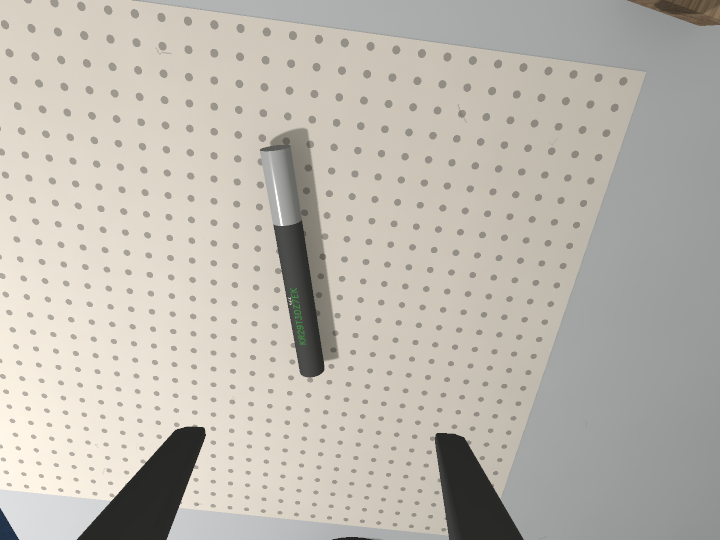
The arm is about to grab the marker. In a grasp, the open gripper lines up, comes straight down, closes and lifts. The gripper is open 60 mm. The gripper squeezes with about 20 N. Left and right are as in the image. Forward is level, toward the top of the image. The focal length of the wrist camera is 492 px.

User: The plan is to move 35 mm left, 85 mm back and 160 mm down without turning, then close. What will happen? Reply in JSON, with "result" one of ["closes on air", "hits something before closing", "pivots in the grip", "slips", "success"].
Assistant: {"result": "success"}
